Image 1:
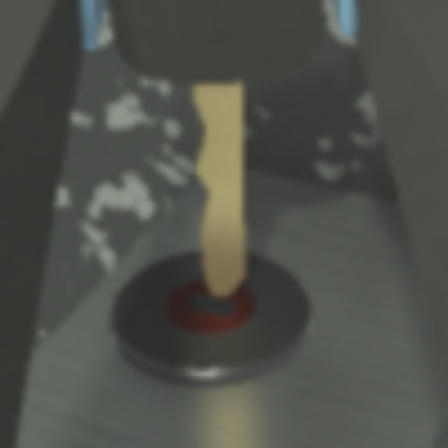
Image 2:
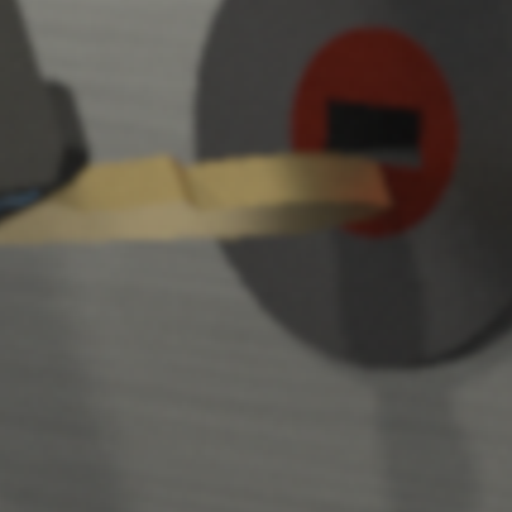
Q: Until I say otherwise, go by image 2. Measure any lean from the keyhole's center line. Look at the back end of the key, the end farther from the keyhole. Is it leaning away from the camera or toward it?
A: Away
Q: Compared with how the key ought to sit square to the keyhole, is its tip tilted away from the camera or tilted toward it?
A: Toward it
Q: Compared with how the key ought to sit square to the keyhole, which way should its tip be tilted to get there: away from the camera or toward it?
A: Away from the camera
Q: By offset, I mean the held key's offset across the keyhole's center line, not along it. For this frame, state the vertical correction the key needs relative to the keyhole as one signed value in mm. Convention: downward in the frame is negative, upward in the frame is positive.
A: +3.4 mm
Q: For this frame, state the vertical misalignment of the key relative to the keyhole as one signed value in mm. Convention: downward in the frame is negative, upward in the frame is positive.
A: -3.4 mm
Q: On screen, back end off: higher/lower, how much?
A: Higher, 2°
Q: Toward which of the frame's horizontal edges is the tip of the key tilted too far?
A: Toward the bottom edge
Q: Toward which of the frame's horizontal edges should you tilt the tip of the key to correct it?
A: Toward the top edge
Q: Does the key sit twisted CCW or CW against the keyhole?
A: It sits twisted 27° CCW.
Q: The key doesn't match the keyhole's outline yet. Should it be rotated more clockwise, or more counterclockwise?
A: It should be rotated more clockwise.
